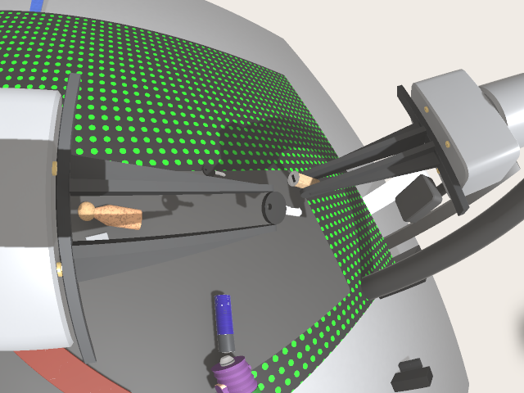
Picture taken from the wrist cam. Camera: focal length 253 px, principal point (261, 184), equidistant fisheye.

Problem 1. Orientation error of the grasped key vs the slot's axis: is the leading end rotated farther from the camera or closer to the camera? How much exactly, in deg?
farther, 8°

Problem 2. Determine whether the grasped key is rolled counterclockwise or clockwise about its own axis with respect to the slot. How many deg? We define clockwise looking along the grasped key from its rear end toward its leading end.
Hard to tell from this view: somewhere between 36° clockwise and 6° counterclockwise. A closer look or another angle would help.

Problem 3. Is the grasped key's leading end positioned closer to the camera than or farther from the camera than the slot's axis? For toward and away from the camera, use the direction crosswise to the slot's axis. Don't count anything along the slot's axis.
closer

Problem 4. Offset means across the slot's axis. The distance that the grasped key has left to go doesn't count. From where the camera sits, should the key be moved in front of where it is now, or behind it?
behind

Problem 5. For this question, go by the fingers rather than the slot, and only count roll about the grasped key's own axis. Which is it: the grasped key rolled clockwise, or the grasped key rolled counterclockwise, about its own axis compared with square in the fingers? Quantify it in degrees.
Unclear from this view: probably between 33° clockwise and 8° counterclockwise. A closer look or another angle would help.

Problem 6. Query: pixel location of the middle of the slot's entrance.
(293, 178)

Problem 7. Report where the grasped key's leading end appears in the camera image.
(300, 212)

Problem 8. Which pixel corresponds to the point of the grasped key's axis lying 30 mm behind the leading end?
(273, 207)

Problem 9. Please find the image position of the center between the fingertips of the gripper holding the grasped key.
(272, 208)

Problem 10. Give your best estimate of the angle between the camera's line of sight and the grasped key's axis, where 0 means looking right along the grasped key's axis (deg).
35°

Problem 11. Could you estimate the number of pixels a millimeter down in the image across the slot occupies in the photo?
1.3

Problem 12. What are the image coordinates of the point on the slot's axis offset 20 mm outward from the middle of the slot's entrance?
(274, 172)

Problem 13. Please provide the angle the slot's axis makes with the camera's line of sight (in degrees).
46°

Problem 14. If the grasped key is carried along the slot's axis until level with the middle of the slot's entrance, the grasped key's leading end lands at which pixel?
(301, 212)
